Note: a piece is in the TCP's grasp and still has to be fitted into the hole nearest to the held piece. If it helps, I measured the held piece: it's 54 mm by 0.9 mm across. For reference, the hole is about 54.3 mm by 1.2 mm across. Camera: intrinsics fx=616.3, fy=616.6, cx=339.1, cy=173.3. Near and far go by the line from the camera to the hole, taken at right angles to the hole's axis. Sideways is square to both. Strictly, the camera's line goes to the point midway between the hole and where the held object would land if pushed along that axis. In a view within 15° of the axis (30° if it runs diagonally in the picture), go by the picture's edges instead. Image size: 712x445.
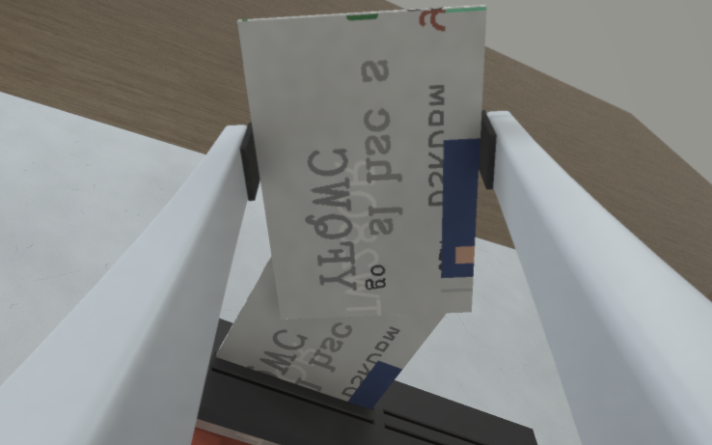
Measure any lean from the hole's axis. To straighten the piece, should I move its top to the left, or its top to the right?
Top to the right
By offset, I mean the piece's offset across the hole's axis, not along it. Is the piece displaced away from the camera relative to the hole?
Yes
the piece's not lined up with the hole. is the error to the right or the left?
to the right
